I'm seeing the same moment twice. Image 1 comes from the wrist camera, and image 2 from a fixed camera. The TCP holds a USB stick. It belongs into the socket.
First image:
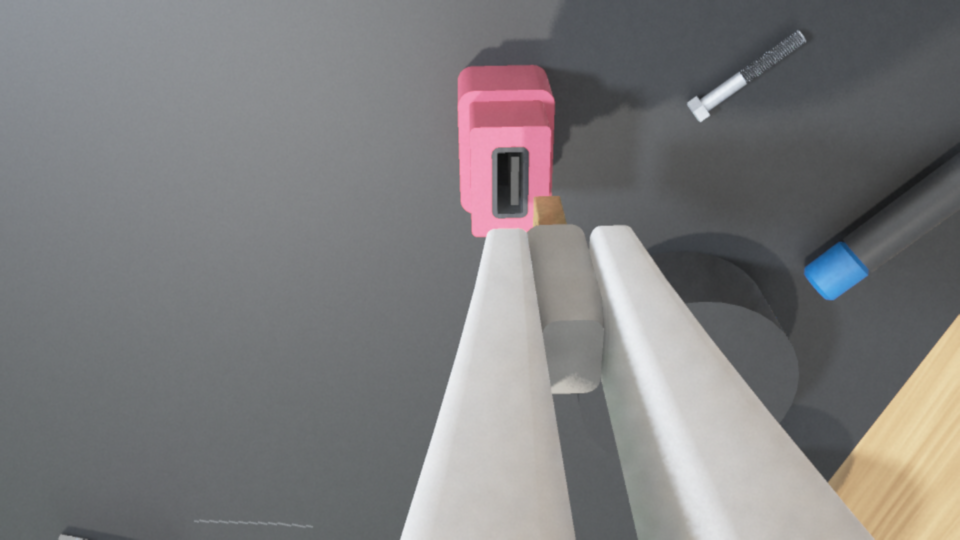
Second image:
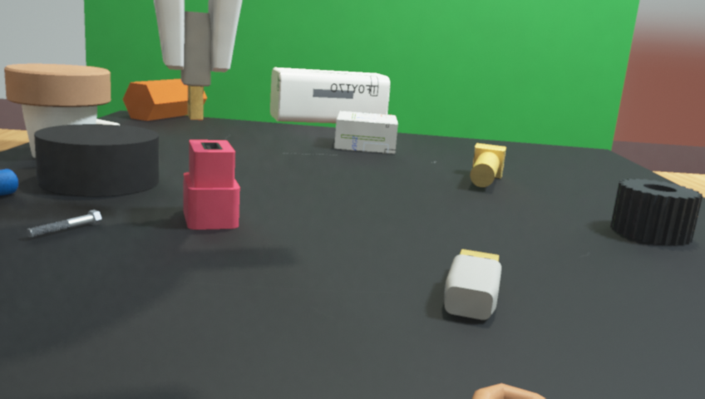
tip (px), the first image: x=545, y=226
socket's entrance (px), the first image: x=510, y=183
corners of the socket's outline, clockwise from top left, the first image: x=496, y=152, x=523, y=151, x=523, y=213, x=497, y=214
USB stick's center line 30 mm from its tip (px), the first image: x=566, y=328
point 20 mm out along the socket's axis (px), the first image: x=517, y=238
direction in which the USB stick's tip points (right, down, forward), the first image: [-0.03, -0.53, 0.85]
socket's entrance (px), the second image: x=211, y=145
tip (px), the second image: x=195, y=117
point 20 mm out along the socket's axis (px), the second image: x=212, y=90
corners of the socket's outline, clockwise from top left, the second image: x=203, y=142, x=216, y=142, x=220, y=149, x=206, y=149
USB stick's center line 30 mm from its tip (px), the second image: x=196, y=32
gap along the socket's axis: 9.7 mm
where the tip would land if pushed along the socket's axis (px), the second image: x=194, y=143
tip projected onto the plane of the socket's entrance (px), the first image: x=540, y=200

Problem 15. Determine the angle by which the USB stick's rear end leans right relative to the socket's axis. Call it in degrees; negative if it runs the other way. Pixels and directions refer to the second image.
0

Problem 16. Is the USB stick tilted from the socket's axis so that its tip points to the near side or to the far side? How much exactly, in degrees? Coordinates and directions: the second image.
0 degrees

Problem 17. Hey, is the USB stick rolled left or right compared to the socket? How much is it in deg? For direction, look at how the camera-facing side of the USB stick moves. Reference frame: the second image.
0 degrees

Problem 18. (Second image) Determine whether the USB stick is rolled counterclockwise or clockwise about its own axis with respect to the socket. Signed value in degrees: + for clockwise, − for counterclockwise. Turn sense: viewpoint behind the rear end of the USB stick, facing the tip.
0

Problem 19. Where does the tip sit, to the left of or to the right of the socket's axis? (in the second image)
left

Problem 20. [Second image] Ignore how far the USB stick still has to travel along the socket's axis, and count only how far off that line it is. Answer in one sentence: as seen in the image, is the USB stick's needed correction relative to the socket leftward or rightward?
Its needed correction is rightward.

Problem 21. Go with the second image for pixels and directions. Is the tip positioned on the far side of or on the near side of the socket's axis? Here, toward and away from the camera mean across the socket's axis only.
far side

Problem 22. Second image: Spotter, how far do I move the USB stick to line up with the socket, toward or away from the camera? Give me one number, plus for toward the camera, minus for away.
+3.0 mm
